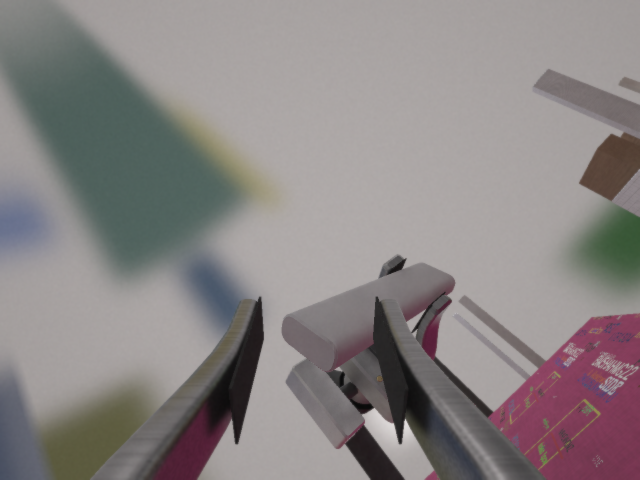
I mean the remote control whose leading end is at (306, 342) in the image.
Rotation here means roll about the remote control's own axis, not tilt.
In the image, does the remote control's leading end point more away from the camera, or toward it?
toward
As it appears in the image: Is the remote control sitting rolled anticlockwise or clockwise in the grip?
anticlockwise
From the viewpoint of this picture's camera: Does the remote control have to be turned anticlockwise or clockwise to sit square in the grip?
clockwise
